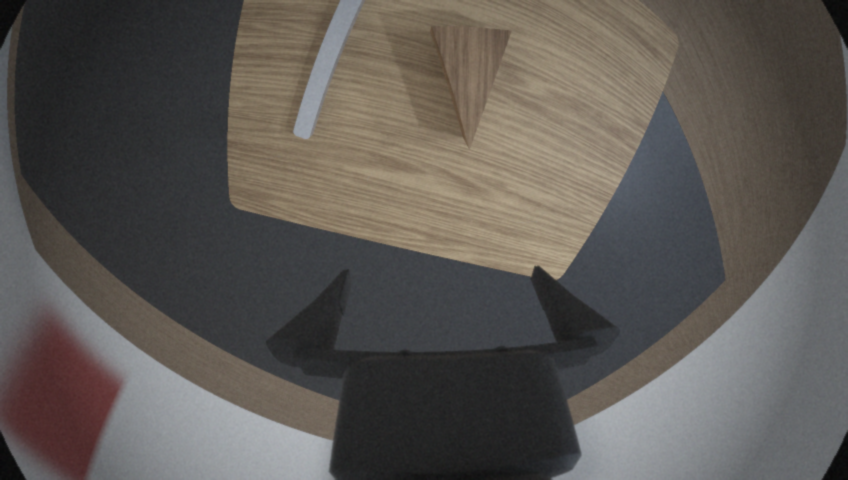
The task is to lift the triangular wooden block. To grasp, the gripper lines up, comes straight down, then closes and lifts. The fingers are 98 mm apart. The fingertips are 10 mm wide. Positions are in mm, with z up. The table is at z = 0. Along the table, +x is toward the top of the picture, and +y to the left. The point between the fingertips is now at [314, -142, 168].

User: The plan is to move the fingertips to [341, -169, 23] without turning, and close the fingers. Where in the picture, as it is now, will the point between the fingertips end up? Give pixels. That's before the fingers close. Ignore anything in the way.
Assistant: [463, 145]

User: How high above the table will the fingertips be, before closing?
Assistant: 23 mm

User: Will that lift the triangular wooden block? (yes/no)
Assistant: yes

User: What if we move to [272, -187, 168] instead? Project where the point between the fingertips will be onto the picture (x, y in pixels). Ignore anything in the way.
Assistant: [510, 323]

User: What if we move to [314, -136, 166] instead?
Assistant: [431, 273]
